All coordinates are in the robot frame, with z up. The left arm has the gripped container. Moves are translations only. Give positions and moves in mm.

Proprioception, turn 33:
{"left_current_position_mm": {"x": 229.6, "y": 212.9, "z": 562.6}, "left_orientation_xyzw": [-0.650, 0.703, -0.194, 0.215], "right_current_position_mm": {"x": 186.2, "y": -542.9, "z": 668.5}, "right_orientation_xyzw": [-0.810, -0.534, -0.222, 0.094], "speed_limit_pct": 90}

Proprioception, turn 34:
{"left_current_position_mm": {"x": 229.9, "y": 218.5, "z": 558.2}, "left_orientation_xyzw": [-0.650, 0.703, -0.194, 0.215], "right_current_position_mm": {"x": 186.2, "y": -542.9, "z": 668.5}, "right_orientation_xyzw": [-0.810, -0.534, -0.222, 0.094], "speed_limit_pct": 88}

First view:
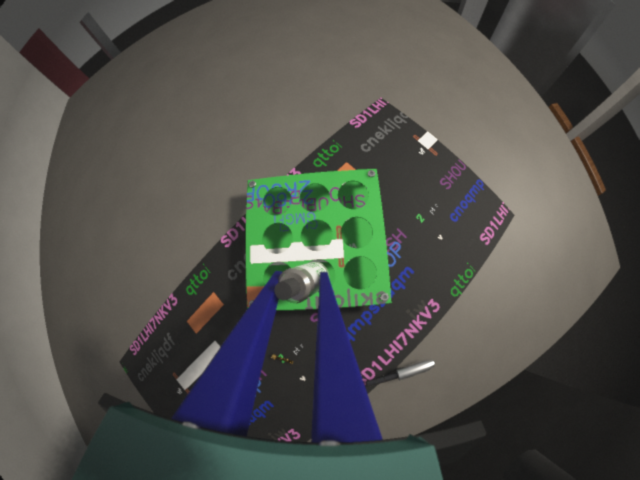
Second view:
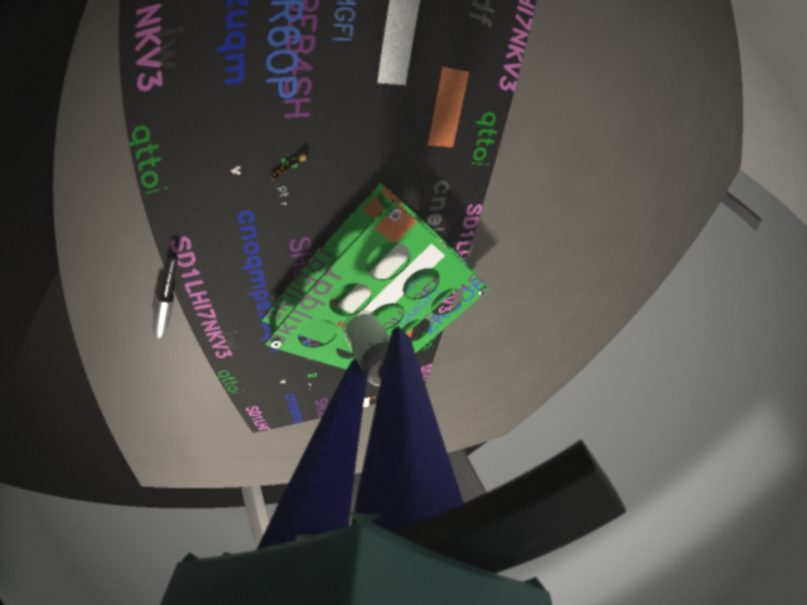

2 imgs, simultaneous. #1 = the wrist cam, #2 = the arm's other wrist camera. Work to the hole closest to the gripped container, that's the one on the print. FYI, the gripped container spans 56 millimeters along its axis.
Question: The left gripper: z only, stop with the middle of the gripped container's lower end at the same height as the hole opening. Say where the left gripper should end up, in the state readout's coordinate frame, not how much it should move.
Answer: {"x": 229.9, "y": 218.5, "z": 536.8}
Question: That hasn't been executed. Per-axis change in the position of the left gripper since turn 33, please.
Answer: {"x": 0.3, "y": 5.6, "z": -4.4}
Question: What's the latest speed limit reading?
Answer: 88%
